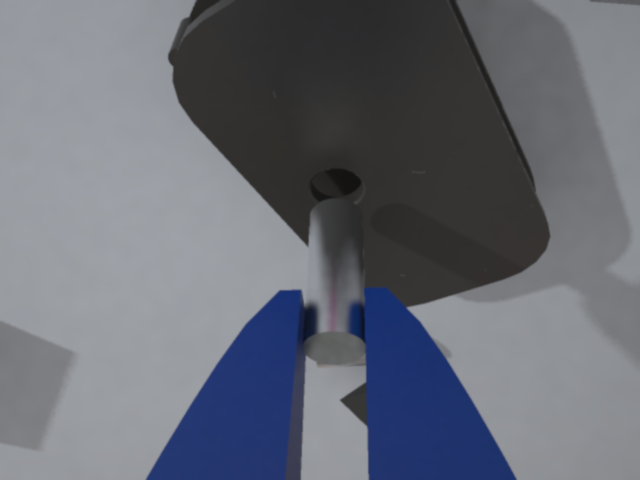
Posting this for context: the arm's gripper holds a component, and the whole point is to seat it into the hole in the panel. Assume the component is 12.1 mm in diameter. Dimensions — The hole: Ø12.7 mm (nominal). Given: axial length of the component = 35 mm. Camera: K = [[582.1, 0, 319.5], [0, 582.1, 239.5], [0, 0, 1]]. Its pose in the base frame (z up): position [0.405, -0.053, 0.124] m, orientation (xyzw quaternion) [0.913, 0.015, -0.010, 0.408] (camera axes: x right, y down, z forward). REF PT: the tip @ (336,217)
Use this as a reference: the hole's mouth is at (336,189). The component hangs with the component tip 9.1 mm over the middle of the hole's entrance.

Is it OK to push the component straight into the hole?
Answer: Yes. It's lined up and straight, so slide it straight in.

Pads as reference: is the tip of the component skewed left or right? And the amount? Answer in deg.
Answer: 0°

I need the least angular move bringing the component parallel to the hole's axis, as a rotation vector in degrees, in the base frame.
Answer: [0, 0, 0]

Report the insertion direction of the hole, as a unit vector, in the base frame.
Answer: [0.00, 0.00, -1.00]

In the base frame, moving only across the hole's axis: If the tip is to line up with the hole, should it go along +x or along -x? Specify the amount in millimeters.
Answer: 0 mm

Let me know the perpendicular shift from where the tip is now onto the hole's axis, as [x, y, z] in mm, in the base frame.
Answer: [-0.1, 0.0, 0.0]
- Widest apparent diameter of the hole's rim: 52 px
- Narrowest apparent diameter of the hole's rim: 38 px
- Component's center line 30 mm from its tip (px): (334,327)
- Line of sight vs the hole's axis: 43°
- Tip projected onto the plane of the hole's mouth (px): (337,190)
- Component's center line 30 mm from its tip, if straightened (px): (334,327)
